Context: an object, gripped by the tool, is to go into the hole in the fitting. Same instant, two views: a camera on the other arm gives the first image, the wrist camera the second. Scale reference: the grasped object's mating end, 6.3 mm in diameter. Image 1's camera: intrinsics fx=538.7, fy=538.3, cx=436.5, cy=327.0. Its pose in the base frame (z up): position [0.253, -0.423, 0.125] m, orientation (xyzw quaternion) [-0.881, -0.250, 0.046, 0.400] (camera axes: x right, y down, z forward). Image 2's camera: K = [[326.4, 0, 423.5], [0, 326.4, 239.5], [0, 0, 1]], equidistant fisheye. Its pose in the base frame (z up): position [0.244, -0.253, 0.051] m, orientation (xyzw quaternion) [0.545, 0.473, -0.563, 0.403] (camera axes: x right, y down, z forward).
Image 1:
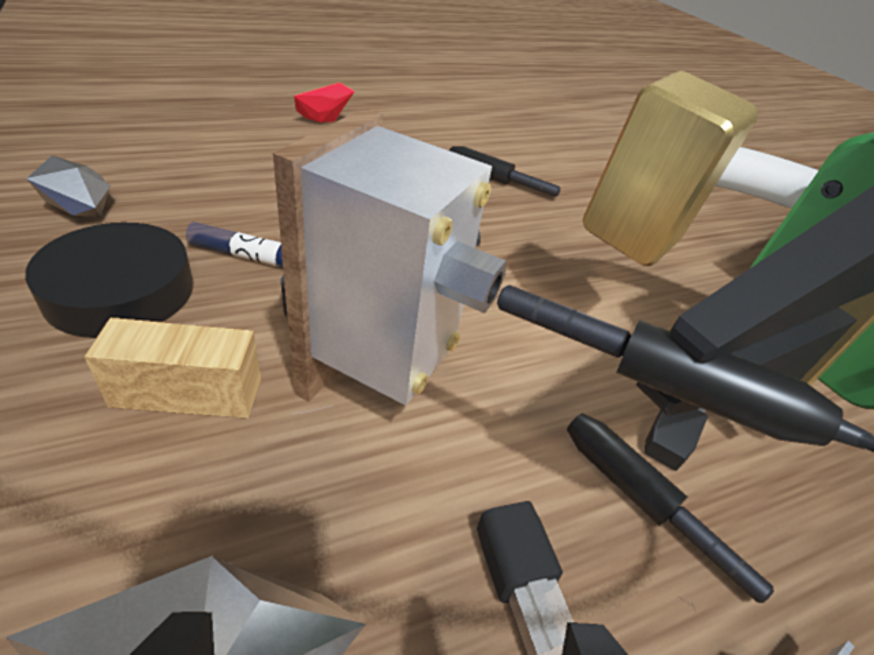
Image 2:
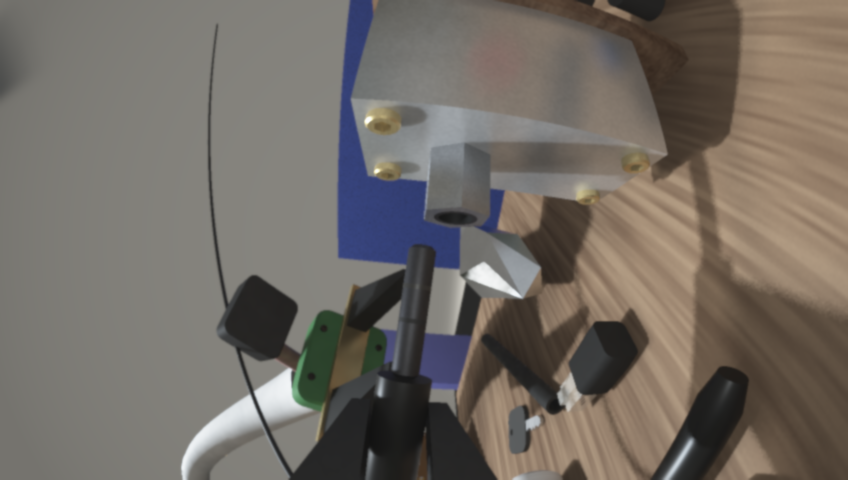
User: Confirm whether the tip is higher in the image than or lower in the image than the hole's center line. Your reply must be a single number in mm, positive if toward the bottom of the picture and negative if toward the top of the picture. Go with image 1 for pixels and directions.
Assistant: 1.3
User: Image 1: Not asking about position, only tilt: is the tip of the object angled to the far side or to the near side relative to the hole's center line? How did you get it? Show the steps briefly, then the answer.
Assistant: If it were straight, the object would be seen about 79° from end-on
It's seen about 75° from end-on
Its rear end leans 79 - 75 = 4° to the near side, so its tip points to the far side
=> far side
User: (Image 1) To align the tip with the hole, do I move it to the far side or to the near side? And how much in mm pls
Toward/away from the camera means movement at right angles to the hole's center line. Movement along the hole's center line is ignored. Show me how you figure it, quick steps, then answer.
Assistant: Image 1: tip at [500, 295], hole at [495, 287]
Image 2: tip at [423, 246], hole at [455, 218]
Let g be the gap along the axis, d the offset away from image 1's camera, and s the offset downward in image 1
s ≈ 1.3 mm
In image 1 it looks 2.0 mm out along the axis: 0.98 g + 0.21 d = 2.0
In image 2 it looks -7.0 mm across the axis (right is positive): 0.72 d + 0.69 s = -7.0
Solving: g = 4.4 mm, d = -11.0 mm
=> far side, 11.0 mm
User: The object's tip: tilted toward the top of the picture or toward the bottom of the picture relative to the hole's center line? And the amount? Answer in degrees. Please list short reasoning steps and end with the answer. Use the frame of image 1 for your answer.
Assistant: Tip at [500, 295]
50 mm back along its center line: [725, 384]
If it were straight, that would be at [720, 389]
The difference has a component of 6.3 px toward the top of the picture
At about 4.94 px/mm, that's 6.3 / 4.94 = 1.3 mm
Its rear end leans asin(1.3 / 50) = 1° that way, so its tip points toward the bottom of the picture
=> down, 1 degree
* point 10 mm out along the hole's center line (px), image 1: [531, 303]
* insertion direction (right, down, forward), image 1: [-0.87, -0.40, 0.28]
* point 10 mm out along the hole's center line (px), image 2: [452, 266]
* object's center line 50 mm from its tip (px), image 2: [393, 455]
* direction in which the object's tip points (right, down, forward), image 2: [0.14, -0.97, 0.21]
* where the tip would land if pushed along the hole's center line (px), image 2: [424, 227]
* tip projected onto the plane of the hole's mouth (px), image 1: [483, 288]
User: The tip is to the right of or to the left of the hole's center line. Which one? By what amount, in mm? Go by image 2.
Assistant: left, 6.6 mm
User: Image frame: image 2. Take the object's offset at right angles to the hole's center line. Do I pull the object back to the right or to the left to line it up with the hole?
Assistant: right
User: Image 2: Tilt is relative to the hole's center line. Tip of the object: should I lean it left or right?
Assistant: Left.
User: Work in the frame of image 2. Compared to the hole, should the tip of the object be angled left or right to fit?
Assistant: Left.
